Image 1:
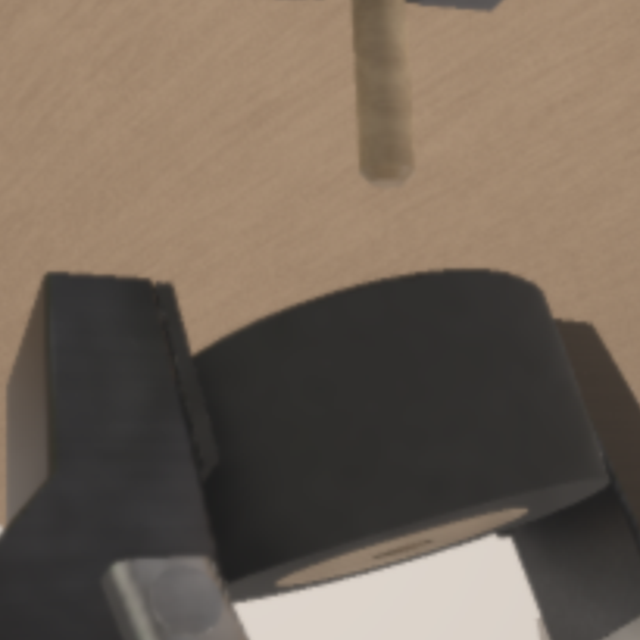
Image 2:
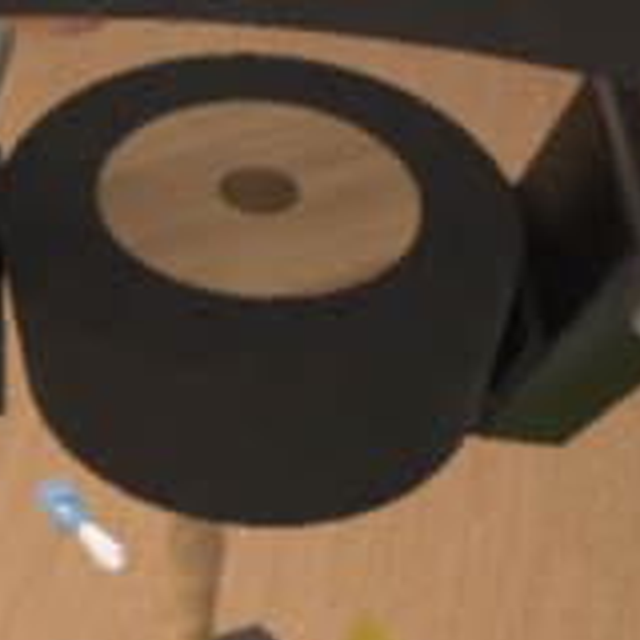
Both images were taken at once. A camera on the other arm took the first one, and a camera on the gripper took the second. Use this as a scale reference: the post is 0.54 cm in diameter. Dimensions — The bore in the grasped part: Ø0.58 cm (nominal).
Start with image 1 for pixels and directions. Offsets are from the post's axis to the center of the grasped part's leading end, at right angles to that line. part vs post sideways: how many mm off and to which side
4.2 mm, left
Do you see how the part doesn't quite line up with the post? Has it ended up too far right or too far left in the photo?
It's ended up too far left.
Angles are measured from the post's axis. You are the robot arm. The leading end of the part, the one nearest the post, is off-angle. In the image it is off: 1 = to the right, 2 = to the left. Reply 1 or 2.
2
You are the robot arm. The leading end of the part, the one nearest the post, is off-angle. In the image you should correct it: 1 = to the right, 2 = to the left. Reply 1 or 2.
1
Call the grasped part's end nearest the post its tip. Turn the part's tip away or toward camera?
toward
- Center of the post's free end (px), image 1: (387, 183)
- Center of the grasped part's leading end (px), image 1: (346, 361)
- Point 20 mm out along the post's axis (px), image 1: (392, 395)
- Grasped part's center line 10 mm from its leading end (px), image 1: (378, 464)
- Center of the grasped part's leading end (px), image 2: (253, 350)
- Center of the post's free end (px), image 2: (198, 522)
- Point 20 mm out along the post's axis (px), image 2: (219, 327)
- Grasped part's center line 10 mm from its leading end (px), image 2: (257, 265)
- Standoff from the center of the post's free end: 16.8 mm
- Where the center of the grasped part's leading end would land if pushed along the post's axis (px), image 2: (233, 508)
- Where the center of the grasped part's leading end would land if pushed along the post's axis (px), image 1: (343, 184)
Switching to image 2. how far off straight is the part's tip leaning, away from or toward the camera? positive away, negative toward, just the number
+20°
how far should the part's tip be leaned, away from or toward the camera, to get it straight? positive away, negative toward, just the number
-20°
